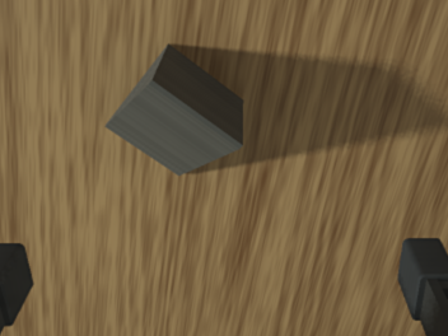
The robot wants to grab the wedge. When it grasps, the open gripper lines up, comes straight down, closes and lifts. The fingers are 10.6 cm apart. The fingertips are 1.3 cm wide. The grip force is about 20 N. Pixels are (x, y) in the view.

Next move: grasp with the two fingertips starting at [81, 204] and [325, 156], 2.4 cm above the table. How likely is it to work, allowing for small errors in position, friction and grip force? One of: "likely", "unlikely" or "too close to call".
unlikely
